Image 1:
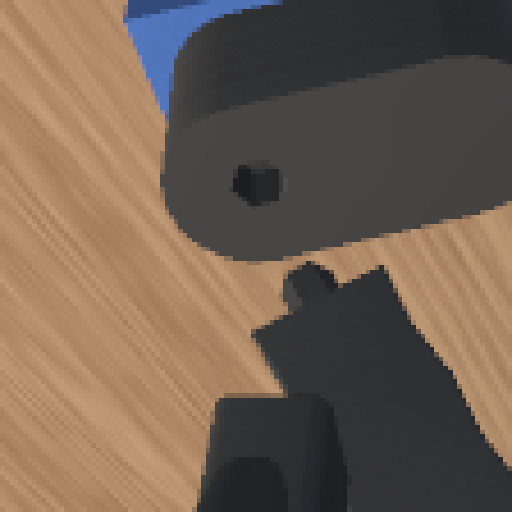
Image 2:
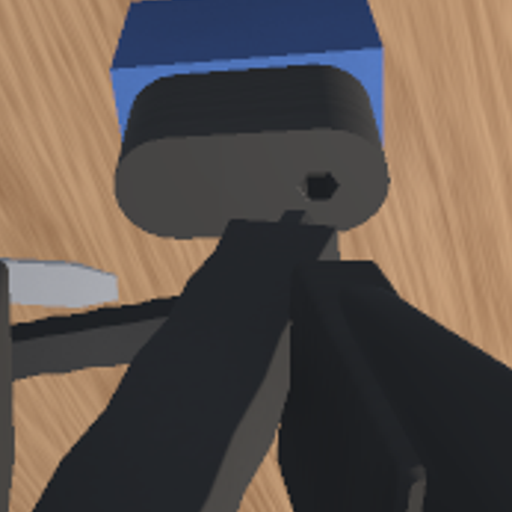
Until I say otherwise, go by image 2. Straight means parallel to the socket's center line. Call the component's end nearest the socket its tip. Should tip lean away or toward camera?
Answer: toward
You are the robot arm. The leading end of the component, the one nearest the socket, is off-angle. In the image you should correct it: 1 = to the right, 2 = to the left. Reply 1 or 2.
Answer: 2
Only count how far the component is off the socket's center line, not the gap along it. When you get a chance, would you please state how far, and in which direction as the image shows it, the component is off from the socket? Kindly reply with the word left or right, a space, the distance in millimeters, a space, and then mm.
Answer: left 2.7 mm
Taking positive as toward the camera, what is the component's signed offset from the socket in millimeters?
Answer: +2.9 mm
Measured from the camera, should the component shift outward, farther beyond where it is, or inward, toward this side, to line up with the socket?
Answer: Outward
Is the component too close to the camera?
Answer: Yes.
